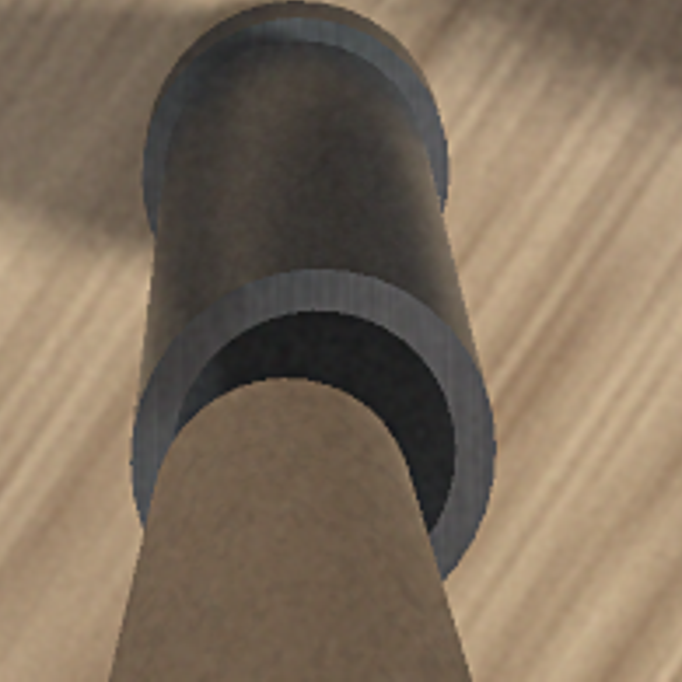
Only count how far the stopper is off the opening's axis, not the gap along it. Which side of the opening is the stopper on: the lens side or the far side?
the lens side
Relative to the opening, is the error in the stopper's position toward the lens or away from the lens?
Toward the lens
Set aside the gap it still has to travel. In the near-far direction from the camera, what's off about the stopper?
It's too near the camera.
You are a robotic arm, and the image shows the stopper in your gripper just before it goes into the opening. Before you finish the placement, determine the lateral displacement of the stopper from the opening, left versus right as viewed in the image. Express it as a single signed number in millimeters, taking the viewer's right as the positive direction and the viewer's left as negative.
-2.0 mm
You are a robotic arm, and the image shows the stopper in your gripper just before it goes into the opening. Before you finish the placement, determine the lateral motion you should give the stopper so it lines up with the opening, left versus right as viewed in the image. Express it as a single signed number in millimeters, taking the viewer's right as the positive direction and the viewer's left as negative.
+2.0 mm
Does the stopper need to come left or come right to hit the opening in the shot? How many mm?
Right, 2.0 mm
